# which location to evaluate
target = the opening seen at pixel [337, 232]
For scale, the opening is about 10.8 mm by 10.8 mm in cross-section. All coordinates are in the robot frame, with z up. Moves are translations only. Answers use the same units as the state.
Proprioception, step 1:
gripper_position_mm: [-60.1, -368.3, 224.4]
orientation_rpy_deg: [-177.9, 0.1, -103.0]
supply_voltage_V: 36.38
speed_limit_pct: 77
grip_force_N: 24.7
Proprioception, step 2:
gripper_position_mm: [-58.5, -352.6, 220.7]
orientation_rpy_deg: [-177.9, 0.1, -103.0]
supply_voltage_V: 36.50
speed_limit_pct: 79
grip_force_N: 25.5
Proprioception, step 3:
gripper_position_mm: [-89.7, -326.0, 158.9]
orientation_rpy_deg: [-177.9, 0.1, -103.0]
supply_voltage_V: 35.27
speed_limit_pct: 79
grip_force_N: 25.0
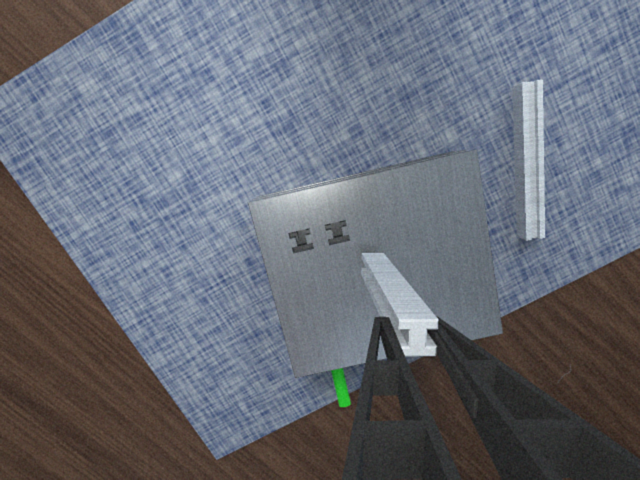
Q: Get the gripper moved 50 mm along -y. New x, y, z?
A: [-89.7, -376.0, 158.9]
